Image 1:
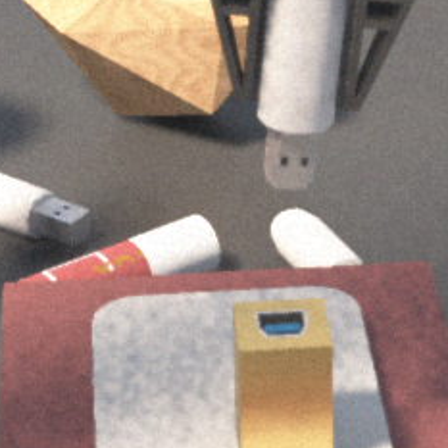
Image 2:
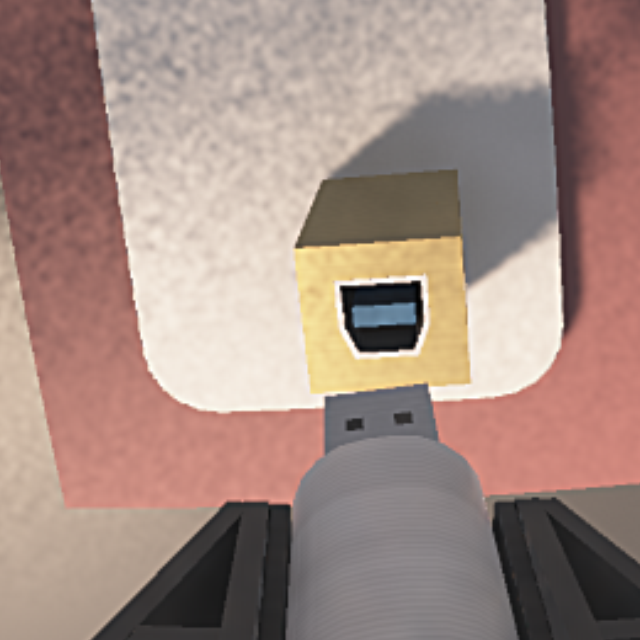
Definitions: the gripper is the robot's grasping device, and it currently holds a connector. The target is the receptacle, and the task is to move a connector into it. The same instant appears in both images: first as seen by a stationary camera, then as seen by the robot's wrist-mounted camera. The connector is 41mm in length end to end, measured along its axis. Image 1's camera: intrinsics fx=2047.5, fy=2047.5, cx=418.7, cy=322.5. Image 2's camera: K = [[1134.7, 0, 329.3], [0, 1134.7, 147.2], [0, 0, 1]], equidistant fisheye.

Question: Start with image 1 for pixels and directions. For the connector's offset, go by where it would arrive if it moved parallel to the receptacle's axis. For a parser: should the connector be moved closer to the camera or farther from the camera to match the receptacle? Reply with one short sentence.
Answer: It should be moved closer to the camera.
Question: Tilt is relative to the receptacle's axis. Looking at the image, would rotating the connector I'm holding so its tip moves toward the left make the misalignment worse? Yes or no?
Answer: Yes
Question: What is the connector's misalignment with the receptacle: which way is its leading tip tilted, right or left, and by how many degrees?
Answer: Left, 6 degrees
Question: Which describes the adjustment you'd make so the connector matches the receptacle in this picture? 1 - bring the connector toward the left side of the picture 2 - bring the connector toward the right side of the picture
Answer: 1
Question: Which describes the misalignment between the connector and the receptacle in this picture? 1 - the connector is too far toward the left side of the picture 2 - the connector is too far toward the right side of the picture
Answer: 2
